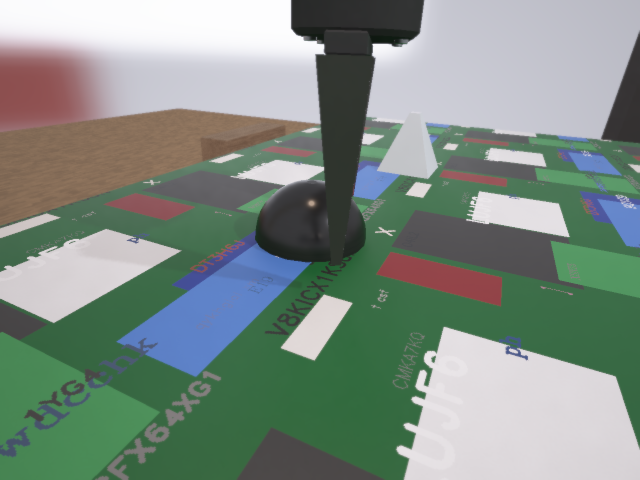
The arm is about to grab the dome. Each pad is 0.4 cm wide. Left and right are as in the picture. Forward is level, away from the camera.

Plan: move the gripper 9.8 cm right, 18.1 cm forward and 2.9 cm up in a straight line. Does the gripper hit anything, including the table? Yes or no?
Yes
